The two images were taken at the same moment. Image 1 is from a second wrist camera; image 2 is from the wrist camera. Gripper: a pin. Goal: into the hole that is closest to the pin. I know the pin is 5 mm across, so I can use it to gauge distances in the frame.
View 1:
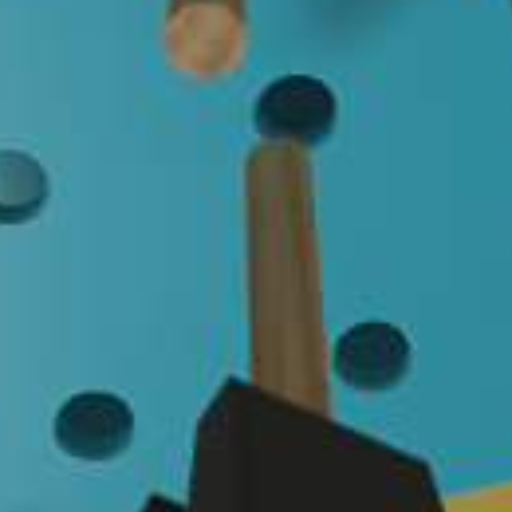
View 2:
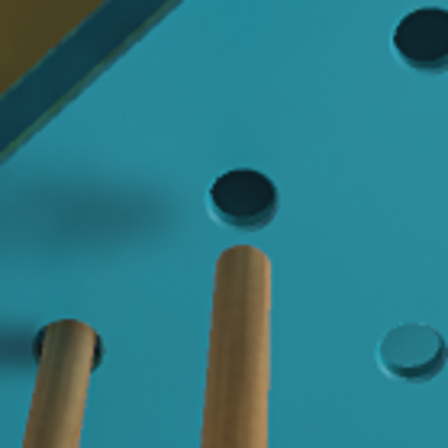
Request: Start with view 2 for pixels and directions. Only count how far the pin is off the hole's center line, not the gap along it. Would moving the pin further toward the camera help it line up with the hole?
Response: Yes

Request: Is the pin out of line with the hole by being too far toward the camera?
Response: No

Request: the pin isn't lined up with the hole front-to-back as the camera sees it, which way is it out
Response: back, away from the camera

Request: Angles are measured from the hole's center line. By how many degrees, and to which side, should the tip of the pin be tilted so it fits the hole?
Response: 2° to the left

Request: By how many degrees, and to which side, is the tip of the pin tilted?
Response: 2° to the right
